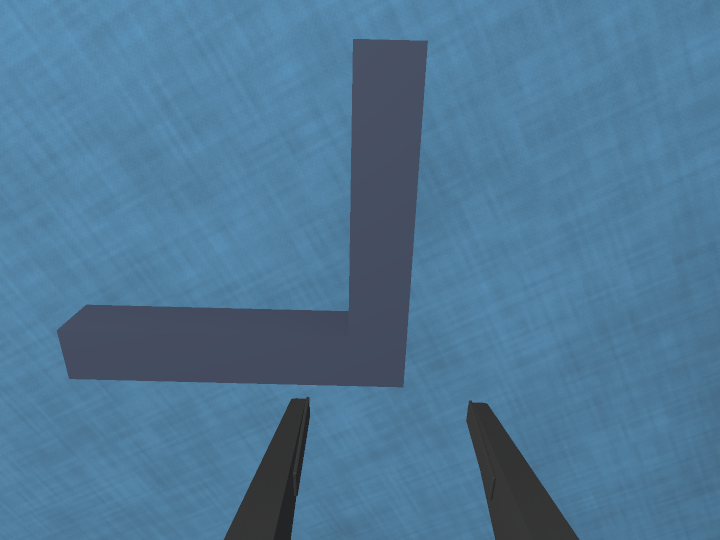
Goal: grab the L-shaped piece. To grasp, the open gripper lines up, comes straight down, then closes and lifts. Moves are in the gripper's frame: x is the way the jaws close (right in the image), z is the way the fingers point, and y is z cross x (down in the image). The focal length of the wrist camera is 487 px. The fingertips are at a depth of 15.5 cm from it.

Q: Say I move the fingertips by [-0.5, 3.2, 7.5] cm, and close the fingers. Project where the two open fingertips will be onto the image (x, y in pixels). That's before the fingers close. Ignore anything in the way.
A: [316, 359] and [419, 362]

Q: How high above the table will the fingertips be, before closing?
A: 1.8 cm

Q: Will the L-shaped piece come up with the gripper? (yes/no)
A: no
